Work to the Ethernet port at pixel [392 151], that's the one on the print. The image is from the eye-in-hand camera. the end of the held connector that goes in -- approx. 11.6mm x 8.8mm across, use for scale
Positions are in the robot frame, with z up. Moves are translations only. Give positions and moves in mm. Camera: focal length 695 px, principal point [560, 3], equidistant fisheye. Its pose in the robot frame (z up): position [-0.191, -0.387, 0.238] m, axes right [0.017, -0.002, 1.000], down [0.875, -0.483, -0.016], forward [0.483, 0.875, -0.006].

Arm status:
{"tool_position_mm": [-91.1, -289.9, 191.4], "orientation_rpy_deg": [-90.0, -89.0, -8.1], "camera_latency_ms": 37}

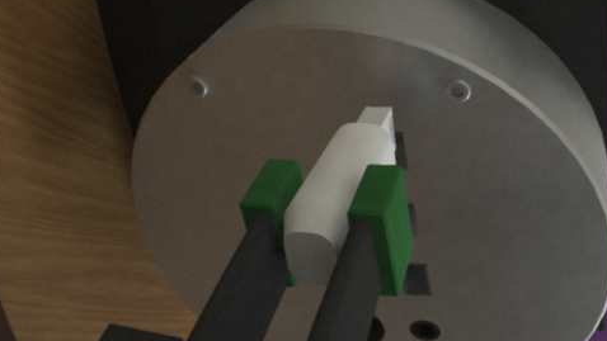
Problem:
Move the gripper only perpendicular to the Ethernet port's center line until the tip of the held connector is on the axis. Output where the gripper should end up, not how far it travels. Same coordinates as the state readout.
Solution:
[-78.0, -291.8, 190.5]

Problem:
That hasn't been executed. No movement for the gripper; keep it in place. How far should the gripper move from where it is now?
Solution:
[0.0, 0.0, 0.0]

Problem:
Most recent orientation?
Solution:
[-90.0, -89.0, -8.1]
